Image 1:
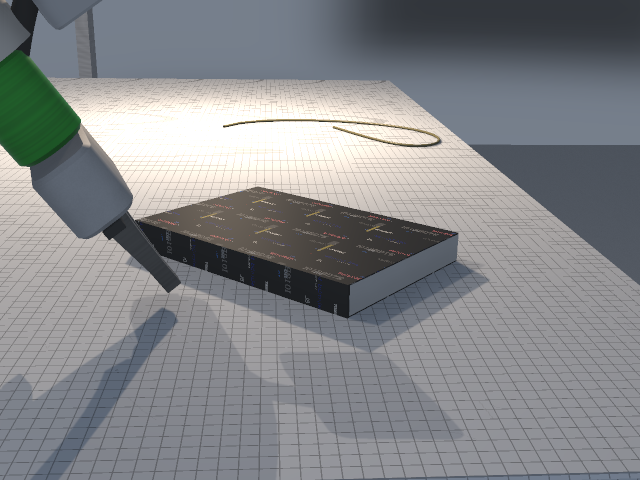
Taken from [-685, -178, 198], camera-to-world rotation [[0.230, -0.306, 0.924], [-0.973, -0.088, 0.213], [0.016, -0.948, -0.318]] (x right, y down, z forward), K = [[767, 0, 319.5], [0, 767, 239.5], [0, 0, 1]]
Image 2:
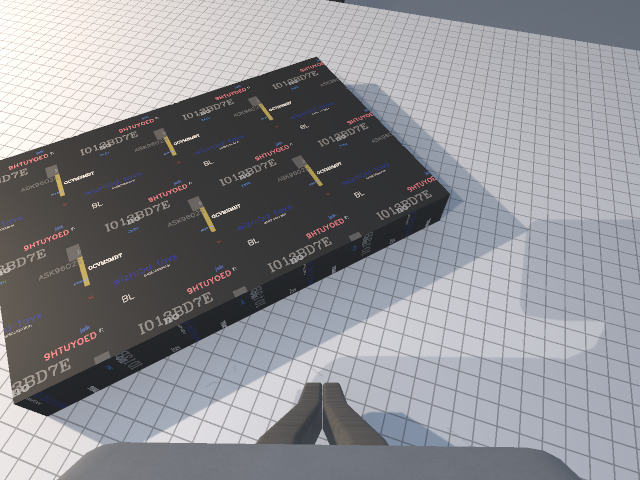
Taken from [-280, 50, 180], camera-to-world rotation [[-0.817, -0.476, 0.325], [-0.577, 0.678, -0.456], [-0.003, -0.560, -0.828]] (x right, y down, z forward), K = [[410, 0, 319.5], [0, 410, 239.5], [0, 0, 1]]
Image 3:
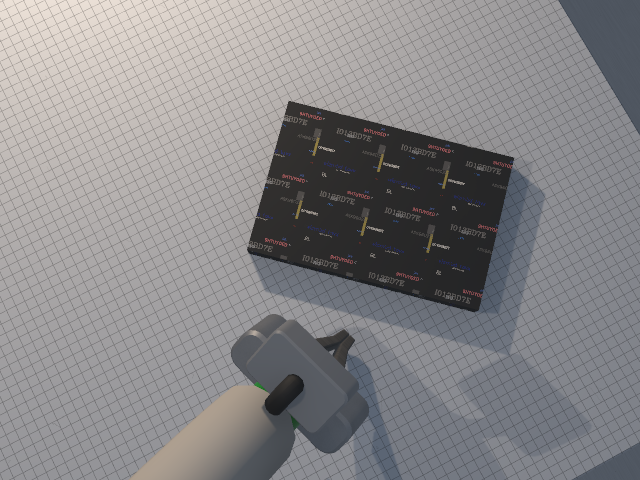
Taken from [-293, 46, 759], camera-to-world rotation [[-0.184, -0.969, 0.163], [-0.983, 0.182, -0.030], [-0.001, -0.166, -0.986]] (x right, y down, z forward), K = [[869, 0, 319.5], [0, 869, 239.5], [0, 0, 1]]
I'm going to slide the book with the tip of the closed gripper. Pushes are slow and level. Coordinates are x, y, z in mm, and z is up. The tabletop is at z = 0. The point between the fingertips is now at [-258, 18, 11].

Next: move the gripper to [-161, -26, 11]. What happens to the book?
It slides along with almost no turn.
